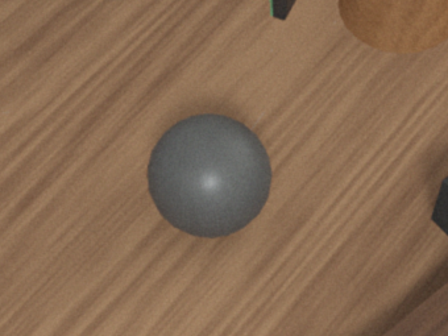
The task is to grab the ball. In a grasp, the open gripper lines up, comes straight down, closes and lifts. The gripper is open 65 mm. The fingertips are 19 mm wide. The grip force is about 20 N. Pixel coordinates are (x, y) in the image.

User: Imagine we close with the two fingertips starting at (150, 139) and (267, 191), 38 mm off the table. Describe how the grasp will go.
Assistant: It's held firmly, and lifts cleanly.
